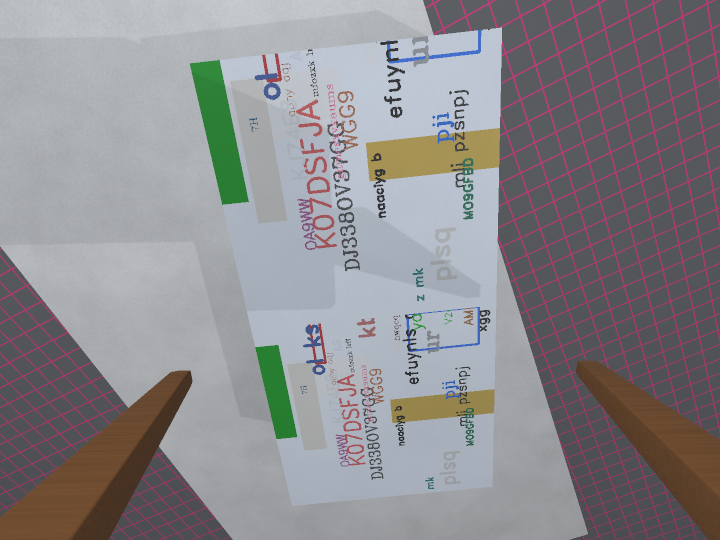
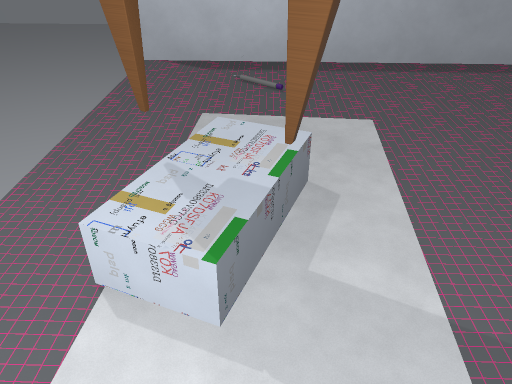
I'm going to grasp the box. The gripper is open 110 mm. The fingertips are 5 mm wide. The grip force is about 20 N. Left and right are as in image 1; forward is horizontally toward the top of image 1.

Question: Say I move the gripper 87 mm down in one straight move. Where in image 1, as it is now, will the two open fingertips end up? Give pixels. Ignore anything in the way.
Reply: (257, 267) and (482, 262)

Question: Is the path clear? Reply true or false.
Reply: false

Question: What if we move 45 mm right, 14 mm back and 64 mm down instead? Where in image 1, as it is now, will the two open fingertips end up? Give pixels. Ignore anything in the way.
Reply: (350, 314) and (594, 308)

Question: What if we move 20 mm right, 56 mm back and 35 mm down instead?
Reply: (292, 437) and (554, 430)

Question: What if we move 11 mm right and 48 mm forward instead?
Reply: (209, 209) and (660, 201)
